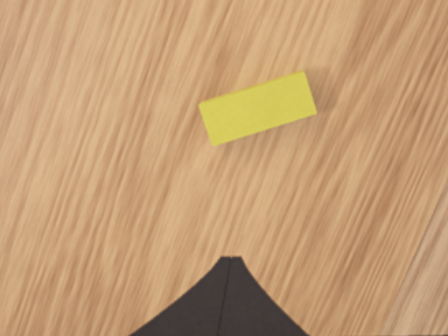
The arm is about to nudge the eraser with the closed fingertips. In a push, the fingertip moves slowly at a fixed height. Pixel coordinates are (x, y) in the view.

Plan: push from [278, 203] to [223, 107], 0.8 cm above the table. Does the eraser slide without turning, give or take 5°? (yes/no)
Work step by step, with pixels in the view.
In the view, it goes mostly up.
The center of mass is at [258, 107].
The push's line passes left of the center of mass.
Pushing up, left of the center of mass, turns it clockwise.
Answer: no
